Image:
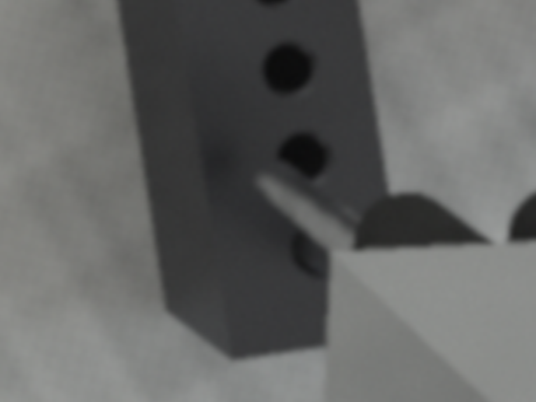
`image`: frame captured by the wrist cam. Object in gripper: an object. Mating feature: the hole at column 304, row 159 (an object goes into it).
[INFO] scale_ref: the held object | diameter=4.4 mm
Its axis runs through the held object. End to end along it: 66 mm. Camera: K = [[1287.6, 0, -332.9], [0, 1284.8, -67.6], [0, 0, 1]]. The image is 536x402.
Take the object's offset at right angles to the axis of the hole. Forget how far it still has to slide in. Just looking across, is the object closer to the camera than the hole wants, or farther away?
closer

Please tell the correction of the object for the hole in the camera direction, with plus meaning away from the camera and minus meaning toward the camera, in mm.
+5.8 mm

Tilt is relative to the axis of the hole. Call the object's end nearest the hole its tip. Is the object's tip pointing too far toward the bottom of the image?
No

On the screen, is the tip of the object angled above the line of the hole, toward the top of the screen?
Yes

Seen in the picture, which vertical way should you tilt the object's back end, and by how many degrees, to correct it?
Up, 8°

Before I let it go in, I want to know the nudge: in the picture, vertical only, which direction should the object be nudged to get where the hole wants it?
Up

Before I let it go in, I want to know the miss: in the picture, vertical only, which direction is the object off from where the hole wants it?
Down
